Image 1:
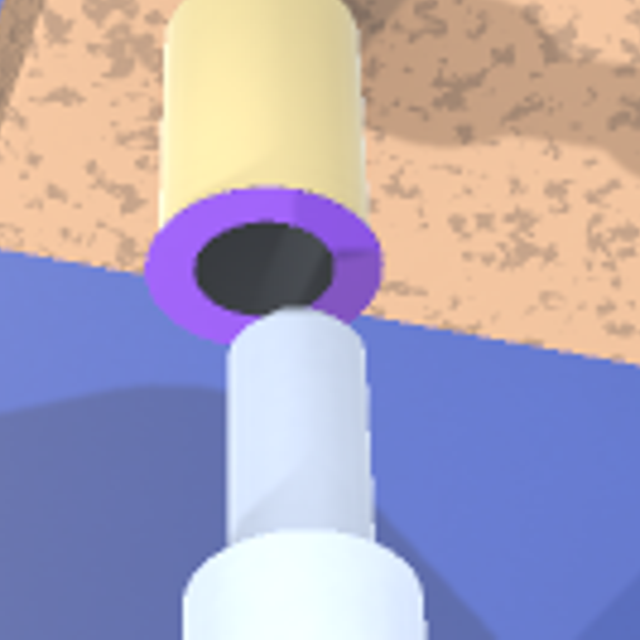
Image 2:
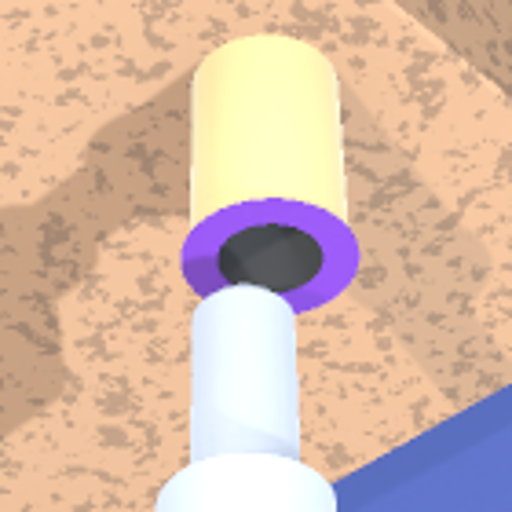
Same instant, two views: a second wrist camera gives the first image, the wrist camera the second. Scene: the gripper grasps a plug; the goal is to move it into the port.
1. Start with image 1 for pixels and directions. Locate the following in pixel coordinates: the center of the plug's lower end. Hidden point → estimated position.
(296, 338)

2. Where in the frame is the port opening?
(264, 268)

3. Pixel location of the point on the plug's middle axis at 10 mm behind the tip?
(302, 577)

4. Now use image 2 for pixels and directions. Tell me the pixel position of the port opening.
(270, 258)

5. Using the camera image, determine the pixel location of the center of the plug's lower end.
(243, 307)

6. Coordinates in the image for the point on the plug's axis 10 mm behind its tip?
(245, 487)

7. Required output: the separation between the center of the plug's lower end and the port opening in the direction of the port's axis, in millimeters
2.5 mm

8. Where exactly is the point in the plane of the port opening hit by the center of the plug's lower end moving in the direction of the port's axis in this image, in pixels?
(242, 266)

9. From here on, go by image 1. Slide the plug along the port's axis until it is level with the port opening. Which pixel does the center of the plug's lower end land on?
(295, 284)

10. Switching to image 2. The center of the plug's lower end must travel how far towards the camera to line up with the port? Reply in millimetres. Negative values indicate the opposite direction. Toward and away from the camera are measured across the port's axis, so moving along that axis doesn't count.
0.6

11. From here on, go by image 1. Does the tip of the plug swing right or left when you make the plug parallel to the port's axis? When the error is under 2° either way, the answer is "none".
none

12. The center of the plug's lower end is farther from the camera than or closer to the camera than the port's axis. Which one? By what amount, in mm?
farther, 1.0 mm
